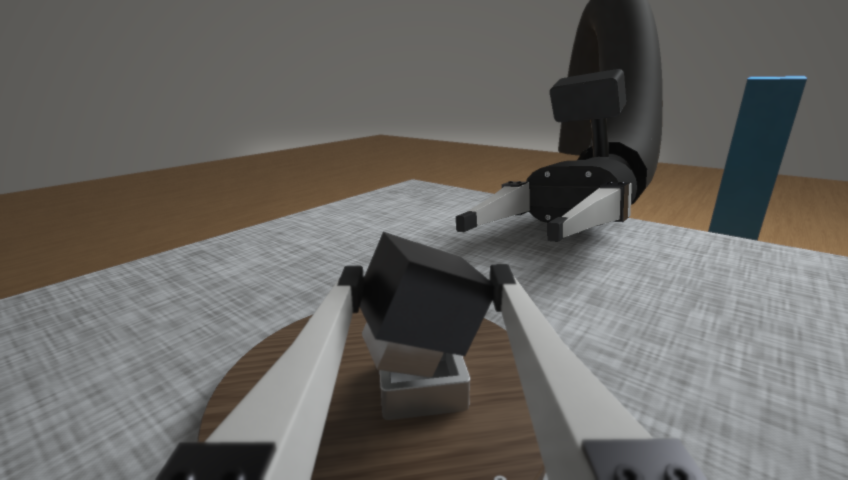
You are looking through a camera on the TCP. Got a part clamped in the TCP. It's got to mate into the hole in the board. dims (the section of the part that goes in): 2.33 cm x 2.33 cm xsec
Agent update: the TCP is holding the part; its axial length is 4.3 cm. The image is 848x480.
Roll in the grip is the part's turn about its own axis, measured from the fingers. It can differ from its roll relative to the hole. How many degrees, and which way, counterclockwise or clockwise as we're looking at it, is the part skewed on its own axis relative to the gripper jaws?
24 degrees counterclockwise

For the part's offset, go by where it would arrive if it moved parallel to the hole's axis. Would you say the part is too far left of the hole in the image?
Yes

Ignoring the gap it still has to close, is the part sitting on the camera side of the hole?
Yes

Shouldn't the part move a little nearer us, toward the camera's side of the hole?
No

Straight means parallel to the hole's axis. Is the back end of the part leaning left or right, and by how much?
Right, 25°

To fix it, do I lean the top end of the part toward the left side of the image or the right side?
Left side

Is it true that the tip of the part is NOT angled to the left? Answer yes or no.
no

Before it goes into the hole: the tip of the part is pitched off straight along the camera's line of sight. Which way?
Toward the lens

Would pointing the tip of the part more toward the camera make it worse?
Yes

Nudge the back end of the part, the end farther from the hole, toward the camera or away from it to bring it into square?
Toward the camera

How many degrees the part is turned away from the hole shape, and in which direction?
13° counterclockwise
